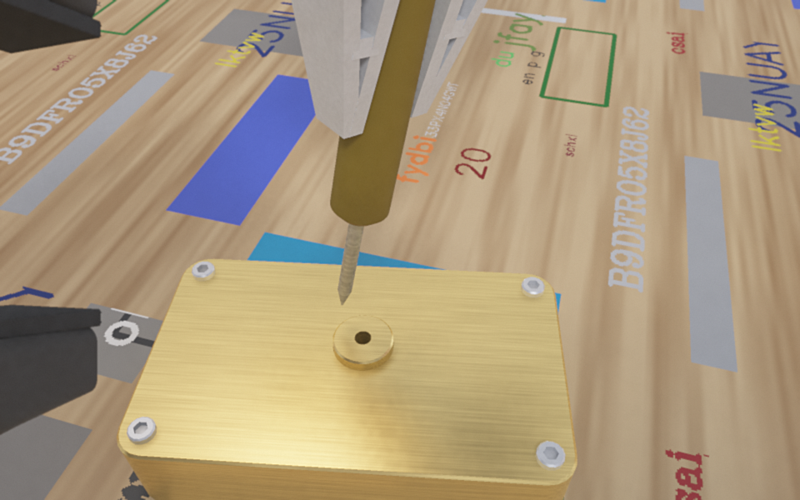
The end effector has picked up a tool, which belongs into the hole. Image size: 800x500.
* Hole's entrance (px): (362, 337)
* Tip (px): (342, 304)
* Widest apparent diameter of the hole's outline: 17 px
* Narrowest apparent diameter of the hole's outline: 13 px
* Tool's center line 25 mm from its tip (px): (358, 215)
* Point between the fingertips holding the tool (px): (373, 115)
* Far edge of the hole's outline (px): (362, 331)
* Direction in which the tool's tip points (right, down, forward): [-0.18, 0.75, 0.64]

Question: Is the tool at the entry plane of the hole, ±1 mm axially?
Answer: No
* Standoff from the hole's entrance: 0.006 m
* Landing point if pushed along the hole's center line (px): (343, 322)
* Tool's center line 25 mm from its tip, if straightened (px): (333, 220)

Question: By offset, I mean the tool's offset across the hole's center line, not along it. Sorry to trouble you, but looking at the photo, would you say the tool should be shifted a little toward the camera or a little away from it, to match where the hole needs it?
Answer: toward

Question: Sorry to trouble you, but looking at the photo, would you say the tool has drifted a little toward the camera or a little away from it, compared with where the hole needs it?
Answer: away

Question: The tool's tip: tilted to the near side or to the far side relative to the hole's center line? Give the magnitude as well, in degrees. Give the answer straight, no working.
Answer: 4° to the near side

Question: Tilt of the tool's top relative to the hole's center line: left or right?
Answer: Right

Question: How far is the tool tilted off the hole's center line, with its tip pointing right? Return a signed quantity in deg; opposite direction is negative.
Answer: -11
